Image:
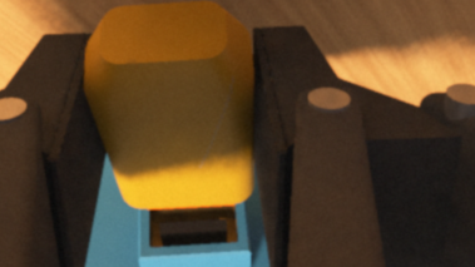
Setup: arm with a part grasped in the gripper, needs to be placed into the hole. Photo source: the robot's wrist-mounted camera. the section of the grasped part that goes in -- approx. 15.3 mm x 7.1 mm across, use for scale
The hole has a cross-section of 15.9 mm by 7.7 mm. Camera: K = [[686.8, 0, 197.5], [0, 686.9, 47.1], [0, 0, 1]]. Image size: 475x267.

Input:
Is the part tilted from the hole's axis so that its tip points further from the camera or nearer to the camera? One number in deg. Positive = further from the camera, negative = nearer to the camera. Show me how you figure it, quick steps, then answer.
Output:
Tip at [190, 189]
30 mm back along its center line: [174, 96]
If it were straight, that would be at [180, 91]
The difference has a component of 4.2 px nearer to the camera
At about 5.77 px/mm, that's 4.2 / 5.77 = 0.7 mm
Its back end leans asin(0.7 / 30) = 1° that way, so its tip points further from the camera
=> 1
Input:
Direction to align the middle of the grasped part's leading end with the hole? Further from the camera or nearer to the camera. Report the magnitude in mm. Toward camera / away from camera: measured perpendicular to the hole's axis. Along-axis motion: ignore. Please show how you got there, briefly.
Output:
Tip at [190, 189], hole at [193, 224]
Gap along the axis ≈ 7.3 mm
Pushed straight in, it lands at [192, 207]
Its miss has a component of 17.1 px further from the camera
Scale that way ≈ 5.09 px/mm
Offset = 17.1 / 5.09 = 3.4 mm
=> 3.4 mm nearer
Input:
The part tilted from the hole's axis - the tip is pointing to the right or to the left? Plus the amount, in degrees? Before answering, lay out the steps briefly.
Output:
Tip at [190, 189]
30 mm back along its center line: [174, 96]
If it were straight, that would be at [180, 91]
The difference has a component of 6.3 px to the left
At about 7.04 px/mm, that's 6.3 / 7.04 = 0.9 mm
Its back end leans asin(0.9 / 30) = 2° that way, so its tip points to the right
=> 2 degrees right
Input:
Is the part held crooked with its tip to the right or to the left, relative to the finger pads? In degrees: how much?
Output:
3 degrees right
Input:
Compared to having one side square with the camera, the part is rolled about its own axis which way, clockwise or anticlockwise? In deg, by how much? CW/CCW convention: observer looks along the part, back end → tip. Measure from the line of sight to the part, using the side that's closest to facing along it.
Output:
8 degrees clockwise
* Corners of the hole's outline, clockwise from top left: [149, 207], [235, 202], [238, 242], [149, 247]
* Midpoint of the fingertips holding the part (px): [176, 90]
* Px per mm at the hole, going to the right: 5.5
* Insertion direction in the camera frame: [0.04, 0.63, 0.78]
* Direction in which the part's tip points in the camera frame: [0.07, 0.60, 0.80]
